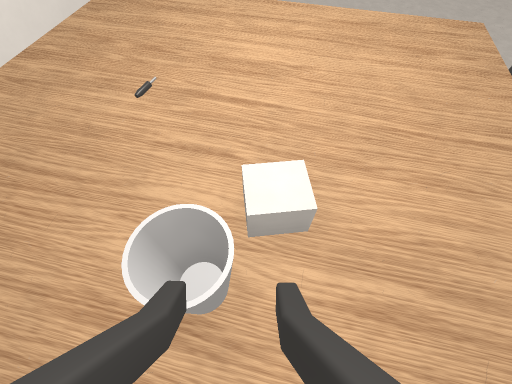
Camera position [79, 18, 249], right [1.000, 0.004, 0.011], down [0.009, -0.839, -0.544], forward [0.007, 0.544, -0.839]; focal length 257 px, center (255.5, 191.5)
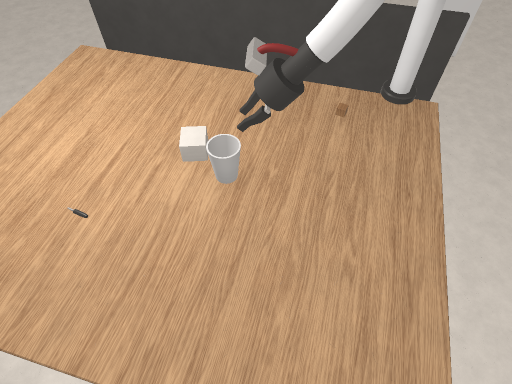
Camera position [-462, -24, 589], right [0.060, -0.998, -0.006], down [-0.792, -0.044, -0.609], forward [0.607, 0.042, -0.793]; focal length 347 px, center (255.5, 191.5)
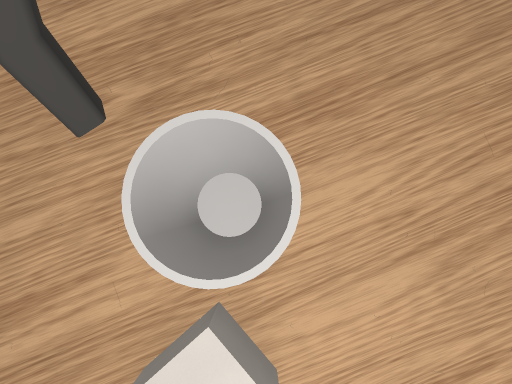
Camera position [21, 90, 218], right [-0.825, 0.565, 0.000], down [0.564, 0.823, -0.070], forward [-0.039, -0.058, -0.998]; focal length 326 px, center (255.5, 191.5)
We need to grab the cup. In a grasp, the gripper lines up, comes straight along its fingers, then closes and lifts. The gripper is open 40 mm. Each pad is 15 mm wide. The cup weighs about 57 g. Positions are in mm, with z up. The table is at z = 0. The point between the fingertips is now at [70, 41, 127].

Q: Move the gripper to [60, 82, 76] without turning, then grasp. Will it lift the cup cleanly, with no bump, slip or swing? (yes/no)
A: yes

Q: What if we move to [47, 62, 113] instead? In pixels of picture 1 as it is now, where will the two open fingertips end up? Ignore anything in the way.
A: [156, 259] and [231, 260]

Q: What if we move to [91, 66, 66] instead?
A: [240, 276] and [297, 277]

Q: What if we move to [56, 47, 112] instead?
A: [168, 288] and [246, 289]

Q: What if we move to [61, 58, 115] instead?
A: [180, 265] and [256, 266]
